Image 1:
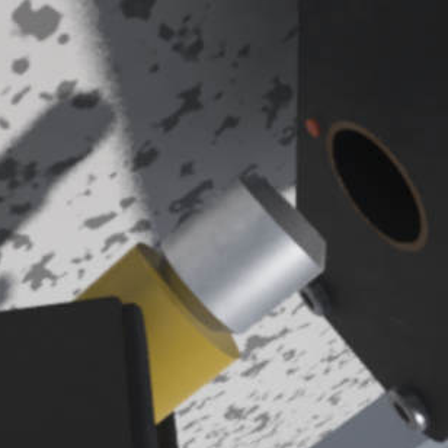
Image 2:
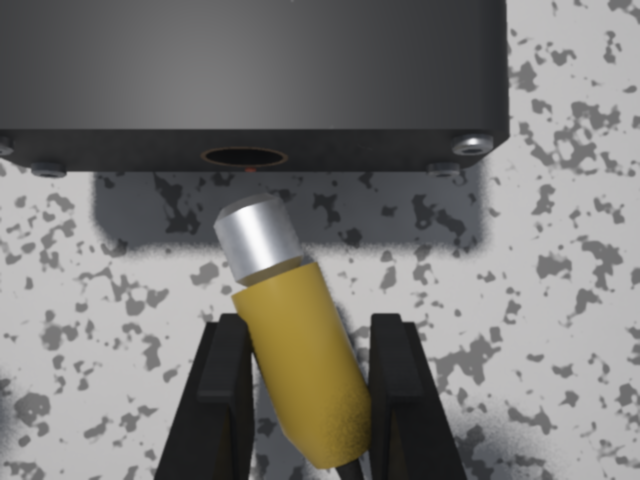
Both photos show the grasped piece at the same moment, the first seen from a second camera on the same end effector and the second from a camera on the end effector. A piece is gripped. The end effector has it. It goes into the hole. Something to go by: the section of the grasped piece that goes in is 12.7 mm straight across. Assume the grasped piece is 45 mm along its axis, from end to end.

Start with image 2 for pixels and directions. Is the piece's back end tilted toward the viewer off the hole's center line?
yes

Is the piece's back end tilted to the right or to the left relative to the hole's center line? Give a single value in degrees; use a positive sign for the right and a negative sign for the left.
+22

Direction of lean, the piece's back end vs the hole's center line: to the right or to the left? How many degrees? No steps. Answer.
right, 22 degrees

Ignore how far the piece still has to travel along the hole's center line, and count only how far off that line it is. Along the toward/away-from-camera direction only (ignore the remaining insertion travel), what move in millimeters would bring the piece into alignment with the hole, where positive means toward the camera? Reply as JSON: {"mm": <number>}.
{"mm": 2.1}

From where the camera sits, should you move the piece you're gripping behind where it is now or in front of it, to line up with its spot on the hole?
In front

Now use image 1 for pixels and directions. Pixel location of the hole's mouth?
[374, 186]

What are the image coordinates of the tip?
[295, 209]

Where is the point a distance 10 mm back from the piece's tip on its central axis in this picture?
[217, 274]

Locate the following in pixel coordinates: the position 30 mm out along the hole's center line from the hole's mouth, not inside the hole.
[112, 340]

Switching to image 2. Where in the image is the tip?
[244, 203]

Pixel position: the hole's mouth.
[244, 157]

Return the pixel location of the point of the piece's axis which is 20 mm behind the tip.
[287, 311]

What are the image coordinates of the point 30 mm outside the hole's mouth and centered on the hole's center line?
[243, 335]

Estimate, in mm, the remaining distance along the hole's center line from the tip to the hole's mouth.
7.6 mm

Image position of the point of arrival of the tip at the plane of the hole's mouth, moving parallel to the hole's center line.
[244, 160]

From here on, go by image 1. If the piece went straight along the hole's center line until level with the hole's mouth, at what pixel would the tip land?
[360, 171]

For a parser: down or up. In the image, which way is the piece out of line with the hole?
up

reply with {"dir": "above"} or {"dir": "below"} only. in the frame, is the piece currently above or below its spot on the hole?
{"dir": "above"}

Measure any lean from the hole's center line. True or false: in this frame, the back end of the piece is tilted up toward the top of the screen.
False

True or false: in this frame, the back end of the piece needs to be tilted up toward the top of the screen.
True
